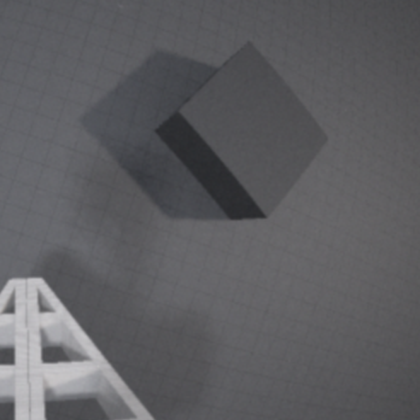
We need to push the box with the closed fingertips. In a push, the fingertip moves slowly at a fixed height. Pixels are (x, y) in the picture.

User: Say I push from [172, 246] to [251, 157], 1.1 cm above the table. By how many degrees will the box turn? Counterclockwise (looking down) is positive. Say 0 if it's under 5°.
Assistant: 28
